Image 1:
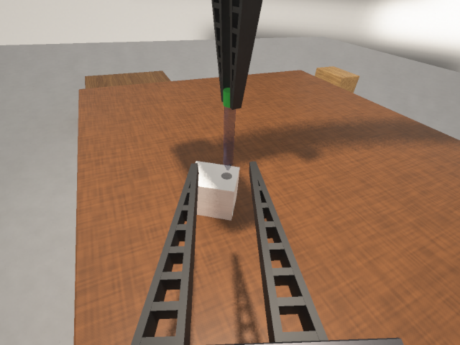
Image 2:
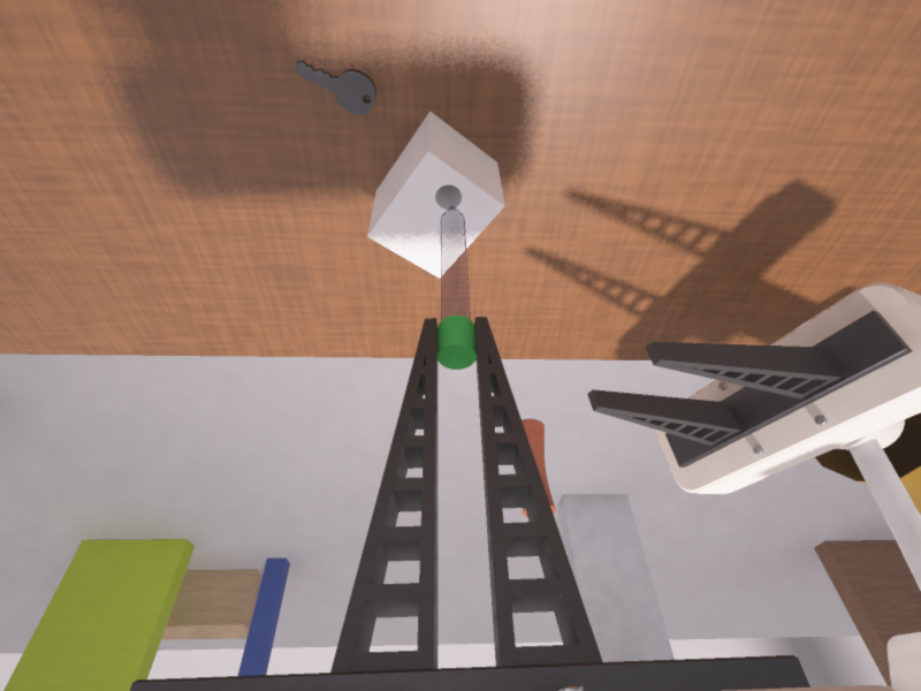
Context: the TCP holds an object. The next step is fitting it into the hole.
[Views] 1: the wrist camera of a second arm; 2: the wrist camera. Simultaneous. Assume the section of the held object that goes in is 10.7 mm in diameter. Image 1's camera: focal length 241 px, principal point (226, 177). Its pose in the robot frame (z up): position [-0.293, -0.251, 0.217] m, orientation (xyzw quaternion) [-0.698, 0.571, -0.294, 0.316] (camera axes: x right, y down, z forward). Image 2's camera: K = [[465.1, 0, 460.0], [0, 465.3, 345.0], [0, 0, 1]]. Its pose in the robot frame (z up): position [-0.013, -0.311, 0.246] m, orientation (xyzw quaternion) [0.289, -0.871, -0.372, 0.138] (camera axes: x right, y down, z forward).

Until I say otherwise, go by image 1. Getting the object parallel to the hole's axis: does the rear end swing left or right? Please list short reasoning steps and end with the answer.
Leading end at (227, 169)
50 mm back along its center line: (229, 129)
If it were straight, that would be at (230, 128)
The difference has a component of 1.4 px left
At about 1.03 px/mm, that's 1.4 / 1.03 = 1.4 mm
Its rear end leans asin(1.4 / 50) = 2° that way, so its leading end points right
Answer: Right

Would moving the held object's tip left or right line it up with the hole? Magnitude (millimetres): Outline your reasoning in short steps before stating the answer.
Leading end at (227, 169), hole at (226, 175)
Gap along the axis ≈ 9.9 mm
Pushed straight in, it lands at (227, 176)
Its miss has a component of 0.7 px right
Scale that way ≈ 0.88 px/mm
Offset = 0.7 / 0.88 = 0.8 mm
Answer: Left, 0.8 mm

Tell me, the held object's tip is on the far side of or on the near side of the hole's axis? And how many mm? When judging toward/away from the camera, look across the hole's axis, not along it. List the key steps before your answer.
Image 1: leading end at (227, 169), hole at (226, 175)
Image 2: leading end at (452, 208), hole at (448, 197)
Let g be the gap along the axis, d the offset away from image 1's camera, and s the offset to the right in image 1
s ≈ 0.8 mm
In image 1 it looks 6.9 mm out along the axis: 0.78 g + 0.62 d = 6.9
In image 2 it looks 1.6 mm across the axis (right is positive): -0.87 d + 0.49 s = 1.6
Solving: g = 9.9 mm, d = -1.4 mm
Answer: Near side, 1.4 mm

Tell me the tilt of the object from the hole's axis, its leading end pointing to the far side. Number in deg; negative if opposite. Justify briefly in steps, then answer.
If it were straight, the object would be seen about 53° from end-on
It's seen about 52° from end-on
Its rear end leans 53 - 52 = 1° to the near side, so its leading end points to the far side
Answer: 1

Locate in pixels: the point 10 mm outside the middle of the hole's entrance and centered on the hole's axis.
(227, 168)

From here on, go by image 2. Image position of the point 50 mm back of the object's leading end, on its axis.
(454, 280)

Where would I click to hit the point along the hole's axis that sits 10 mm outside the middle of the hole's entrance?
(448, 208)

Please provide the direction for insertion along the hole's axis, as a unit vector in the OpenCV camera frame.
[-0.03, -0.73, 0.69]

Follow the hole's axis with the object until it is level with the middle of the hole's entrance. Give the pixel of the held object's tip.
(452, 197)

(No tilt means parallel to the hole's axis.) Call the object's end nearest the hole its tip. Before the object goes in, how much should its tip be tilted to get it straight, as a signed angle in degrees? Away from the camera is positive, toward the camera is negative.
+2°
